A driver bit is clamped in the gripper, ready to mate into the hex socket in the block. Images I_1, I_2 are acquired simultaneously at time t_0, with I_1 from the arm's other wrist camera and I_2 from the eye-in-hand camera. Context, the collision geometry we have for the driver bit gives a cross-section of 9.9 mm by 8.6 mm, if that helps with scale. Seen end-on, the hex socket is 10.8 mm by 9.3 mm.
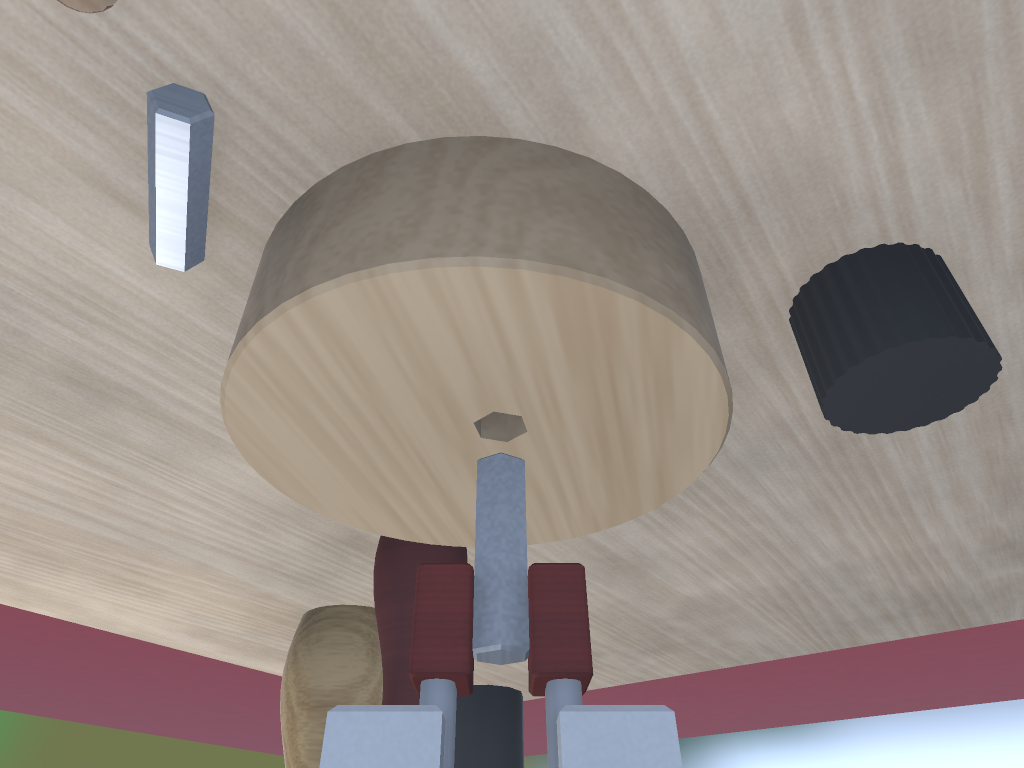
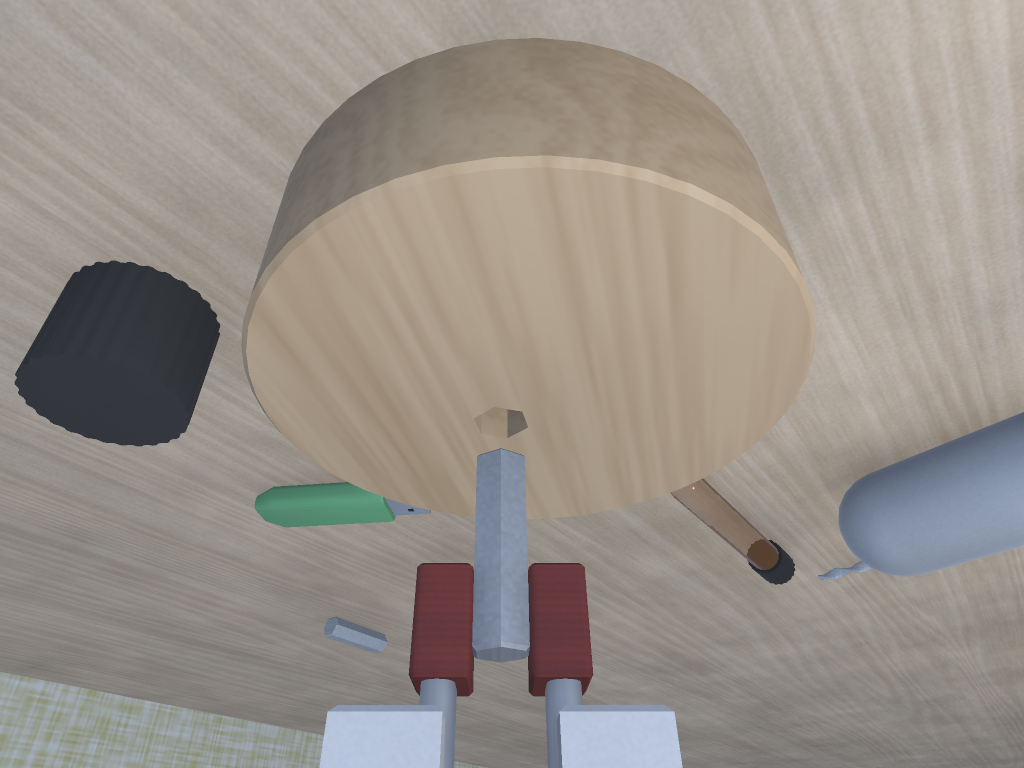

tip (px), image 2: [501, 460]
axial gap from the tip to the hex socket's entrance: 8 mm
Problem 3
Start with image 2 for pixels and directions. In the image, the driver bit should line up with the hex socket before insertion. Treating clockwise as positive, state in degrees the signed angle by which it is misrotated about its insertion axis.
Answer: +14°
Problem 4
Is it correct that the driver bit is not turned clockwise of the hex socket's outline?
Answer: No
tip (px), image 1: [501, 464]
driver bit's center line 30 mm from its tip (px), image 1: [501, 631]
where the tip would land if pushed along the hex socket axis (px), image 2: [501, 423]
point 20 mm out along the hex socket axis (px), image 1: [500, 523]
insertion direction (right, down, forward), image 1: [0.00, -0.80, 0.61]
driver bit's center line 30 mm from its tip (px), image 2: [501, 628]
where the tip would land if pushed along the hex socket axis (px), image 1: [501, 427]
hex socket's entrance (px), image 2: [501, 422]
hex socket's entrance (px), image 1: [500, 427]
